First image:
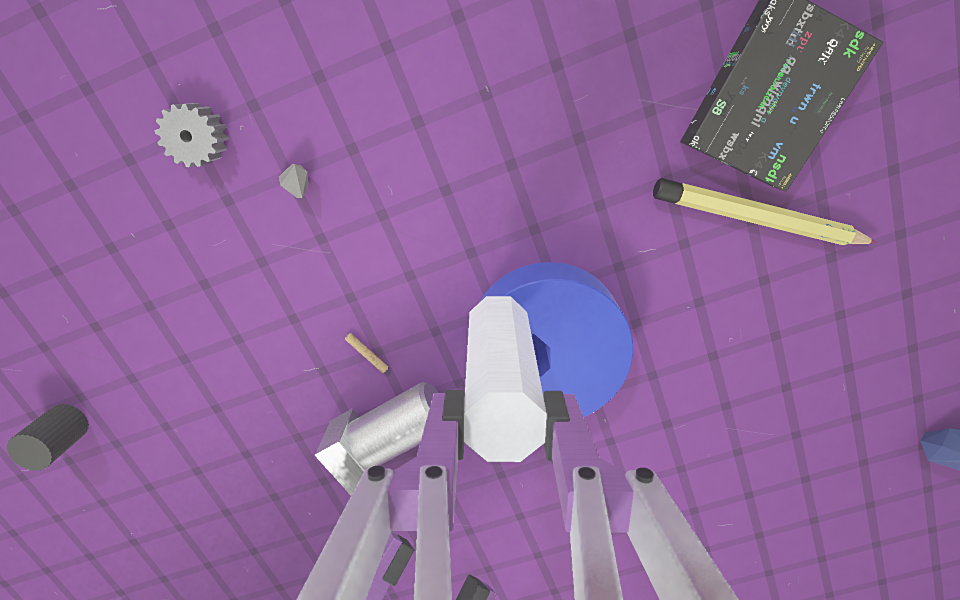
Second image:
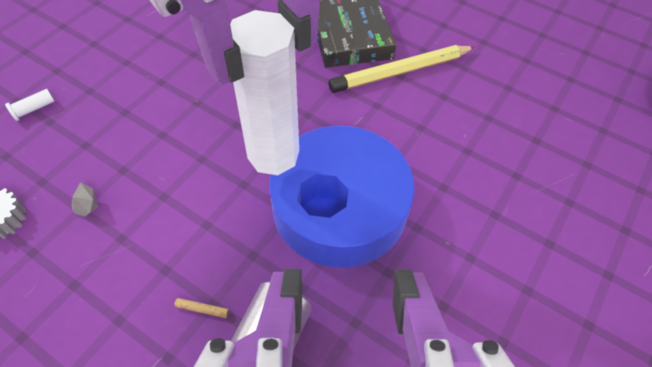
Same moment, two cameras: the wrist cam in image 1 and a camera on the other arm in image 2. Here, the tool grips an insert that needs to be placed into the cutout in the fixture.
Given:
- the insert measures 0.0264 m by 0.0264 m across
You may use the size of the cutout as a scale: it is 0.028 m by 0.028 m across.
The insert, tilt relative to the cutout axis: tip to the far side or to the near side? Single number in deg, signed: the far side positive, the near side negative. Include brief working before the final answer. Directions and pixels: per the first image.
If it were straight, the insert would be seen about 24° from end-on
It's seen about 24° from end-on
Its back end leans 24 - 24 = 0°
So: 0
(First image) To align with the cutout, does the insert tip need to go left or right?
Right
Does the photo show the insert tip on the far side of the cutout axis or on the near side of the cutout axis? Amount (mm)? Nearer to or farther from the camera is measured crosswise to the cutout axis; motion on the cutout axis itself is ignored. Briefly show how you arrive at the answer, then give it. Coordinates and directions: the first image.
The first image: tip at [498, 322], cutout at [523, 359]
The second image: tip at [273, 154], cutout at [323, 195]
Let g be the gap along the axis, d the offset away from the first image's camera, and s the offset to the right in the first image
s ≈ -10.3 mm
In the first image it looks -18.2 mm out along the axis: 0.47 g + 0.88 d + 0.03 s = -18.2
In the second image it looks 21.9 mm out along the axis: 0.53 g - 0.62 d + 0.58 s = 21.9
Solving: g = 17.7 mm, d = -29.8 mm
So: 29.8 mm to the near side
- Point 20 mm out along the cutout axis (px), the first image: [526, 378]
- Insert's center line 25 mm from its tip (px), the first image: [499, 346]
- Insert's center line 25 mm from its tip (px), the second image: [270, 124]
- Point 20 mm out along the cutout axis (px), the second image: [323, 175]
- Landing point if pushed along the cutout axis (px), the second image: [275, 172]
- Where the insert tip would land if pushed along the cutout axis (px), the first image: [497, 308]
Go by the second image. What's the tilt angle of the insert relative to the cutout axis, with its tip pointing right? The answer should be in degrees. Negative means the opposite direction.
0
